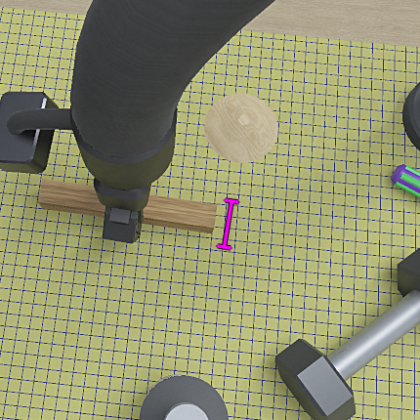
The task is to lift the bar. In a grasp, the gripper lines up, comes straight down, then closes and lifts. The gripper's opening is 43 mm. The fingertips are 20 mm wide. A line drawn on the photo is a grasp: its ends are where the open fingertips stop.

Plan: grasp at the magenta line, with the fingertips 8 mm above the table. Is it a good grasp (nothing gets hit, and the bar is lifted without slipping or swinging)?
No.
